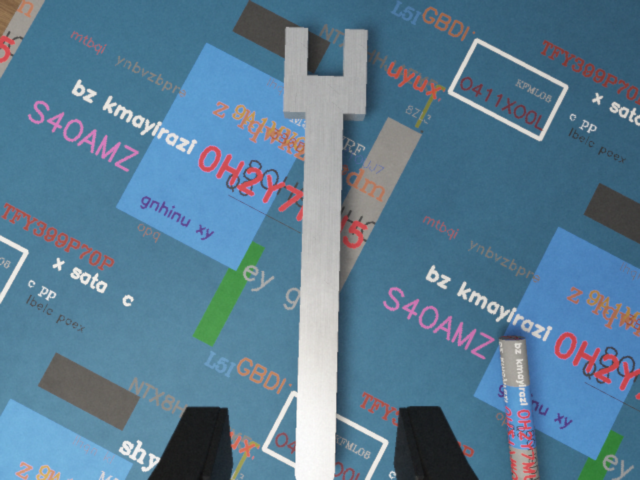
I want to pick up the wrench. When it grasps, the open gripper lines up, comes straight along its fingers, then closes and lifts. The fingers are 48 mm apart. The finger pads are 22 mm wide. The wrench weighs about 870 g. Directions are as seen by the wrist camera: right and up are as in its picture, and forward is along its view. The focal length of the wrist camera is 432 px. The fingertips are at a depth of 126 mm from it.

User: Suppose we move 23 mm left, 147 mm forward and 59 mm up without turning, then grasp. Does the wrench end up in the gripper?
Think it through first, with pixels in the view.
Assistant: Open fingertips: (243, 237) and (319, 237)
Their height above the table: 15 mm
Way in: a finger hits the wrench at (324, 255).
Answer: No.

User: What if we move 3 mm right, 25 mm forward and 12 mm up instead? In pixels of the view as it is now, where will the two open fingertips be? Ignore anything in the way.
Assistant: (253, 369) and (390, 369)

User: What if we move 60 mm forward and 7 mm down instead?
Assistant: (259, 388) and (371, 388)

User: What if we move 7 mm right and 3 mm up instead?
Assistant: (254, 427) and (419, 426)
